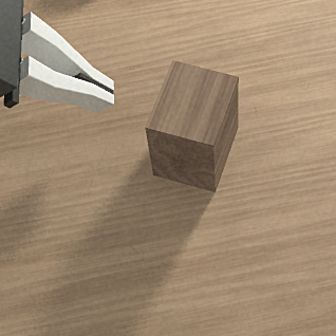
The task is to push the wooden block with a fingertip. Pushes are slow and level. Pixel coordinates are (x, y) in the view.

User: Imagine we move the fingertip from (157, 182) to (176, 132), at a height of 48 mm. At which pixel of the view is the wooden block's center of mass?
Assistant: (194, 127)

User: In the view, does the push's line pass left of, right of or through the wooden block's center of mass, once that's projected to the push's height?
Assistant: Left of it

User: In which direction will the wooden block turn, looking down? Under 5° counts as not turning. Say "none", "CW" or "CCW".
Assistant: CW
